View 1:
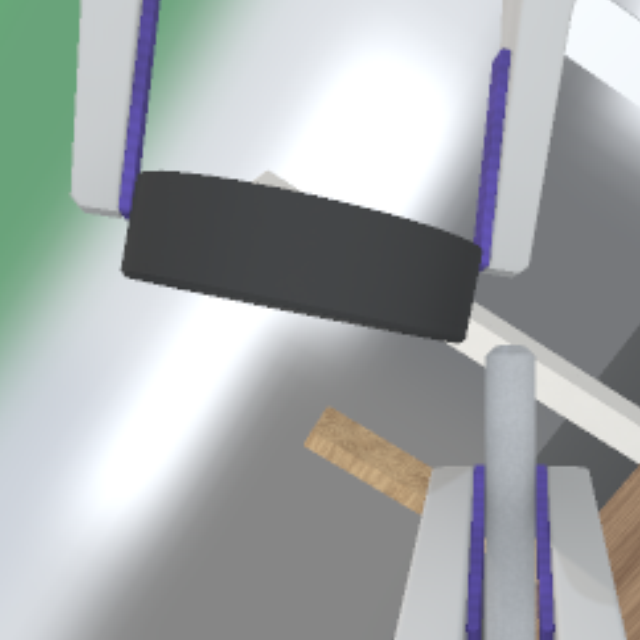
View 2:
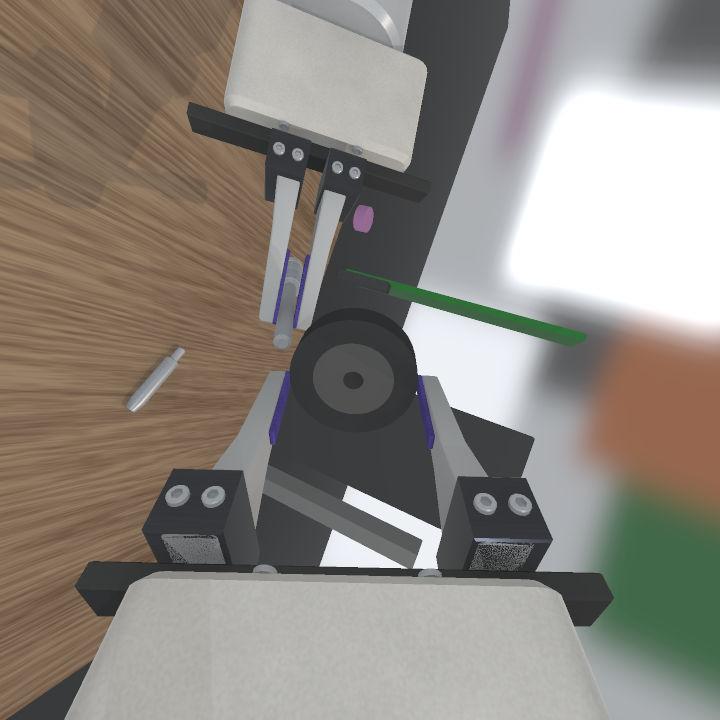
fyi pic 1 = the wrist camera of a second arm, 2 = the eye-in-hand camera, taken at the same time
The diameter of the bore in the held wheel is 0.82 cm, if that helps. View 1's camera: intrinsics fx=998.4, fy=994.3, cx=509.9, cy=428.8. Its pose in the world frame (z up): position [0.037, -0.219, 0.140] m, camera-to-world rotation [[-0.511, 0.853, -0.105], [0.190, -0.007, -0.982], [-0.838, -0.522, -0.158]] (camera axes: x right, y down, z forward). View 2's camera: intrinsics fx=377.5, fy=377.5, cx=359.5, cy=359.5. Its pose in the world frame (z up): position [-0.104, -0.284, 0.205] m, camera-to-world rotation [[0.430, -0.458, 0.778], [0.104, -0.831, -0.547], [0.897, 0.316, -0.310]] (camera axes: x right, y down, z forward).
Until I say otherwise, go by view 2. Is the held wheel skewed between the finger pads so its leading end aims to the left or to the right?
Right

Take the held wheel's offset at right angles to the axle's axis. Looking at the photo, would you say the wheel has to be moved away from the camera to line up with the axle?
No

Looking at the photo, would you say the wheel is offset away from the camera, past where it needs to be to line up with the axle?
Yes

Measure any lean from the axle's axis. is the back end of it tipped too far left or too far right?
left

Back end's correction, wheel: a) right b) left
a

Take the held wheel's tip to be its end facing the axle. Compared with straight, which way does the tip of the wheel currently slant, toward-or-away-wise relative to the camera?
Away from the camera

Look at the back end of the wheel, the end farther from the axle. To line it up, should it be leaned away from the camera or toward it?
Away
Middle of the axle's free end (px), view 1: (510, 346)
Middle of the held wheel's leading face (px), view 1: (298, 311)
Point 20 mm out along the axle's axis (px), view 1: (510, 217)
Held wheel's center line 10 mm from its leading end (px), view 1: (310, 247)
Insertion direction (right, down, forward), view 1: [0.00, 1.00, -0.01]
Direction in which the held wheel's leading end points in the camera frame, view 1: [-0.19, 0.98, 0.06]
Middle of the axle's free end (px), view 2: (282, 343)
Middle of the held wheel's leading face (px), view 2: (355, 363)
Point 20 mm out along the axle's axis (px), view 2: (278, 370)
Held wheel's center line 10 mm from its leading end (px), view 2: (354, 374)
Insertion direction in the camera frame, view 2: [-0.10, -0.56, 0.83]
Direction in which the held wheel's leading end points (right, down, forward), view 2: [0.07, -0.45, 0.89]
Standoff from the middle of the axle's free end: 5.3 mm
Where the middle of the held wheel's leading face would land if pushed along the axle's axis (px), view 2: (354, 357)
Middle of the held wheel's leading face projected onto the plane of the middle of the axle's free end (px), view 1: (298, 346)
